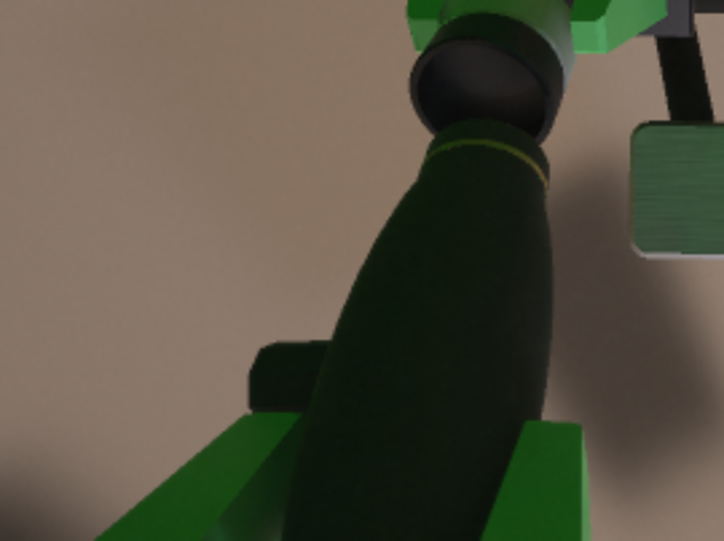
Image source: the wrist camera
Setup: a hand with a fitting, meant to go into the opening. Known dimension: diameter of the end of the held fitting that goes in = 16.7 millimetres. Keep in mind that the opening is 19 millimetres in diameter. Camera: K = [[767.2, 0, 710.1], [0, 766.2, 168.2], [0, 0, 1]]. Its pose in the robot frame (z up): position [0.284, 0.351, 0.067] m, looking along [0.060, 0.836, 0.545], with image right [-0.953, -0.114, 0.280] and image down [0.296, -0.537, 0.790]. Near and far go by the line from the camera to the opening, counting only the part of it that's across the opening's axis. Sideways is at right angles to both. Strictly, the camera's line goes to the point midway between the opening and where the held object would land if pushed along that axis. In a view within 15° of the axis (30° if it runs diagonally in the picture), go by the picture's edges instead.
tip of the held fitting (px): x=489, y=163
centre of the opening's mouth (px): x=482, y=102
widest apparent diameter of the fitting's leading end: 118 px
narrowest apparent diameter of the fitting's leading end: 82 px
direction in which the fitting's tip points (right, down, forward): [-0.05, -0.68, 0.73]
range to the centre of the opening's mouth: 11.9 cm
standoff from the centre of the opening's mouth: 11.0 mm
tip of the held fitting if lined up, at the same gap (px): x=460, y=144
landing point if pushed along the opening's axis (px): x=508, y=120
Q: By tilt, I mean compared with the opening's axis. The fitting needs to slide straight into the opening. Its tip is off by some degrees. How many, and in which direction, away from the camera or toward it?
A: 3.4 degrees, toward the camera.
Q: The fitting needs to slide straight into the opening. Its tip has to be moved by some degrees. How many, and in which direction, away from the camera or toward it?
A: 3.4 degrees, away from the camera.
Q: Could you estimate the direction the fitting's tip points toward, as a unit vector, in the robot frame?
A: [-0.11, 0.98, -0.15]
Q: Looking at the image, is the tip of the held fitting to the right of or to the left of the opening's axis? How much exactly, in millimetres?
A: 4.5 mm right
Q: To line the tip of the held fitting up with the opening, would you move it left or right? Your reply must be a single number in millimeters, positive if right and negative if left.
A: -4.5
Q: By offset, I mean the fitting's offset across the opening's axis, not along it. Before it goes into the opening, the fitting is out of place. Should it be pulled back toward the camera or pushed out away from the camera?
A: Pulled back
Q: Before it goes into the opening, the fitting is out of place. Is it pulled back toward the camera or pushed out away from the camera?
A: Pushed out
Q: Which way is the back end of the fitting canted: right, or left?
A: It's canted right.
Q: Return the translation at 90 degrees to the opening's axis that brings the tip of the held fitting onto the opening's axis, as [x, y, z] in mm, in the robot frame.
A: [2.5, 0.3, -3.9]
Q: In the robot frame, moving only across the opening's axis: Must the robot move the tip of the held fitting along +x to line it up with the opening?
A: yes
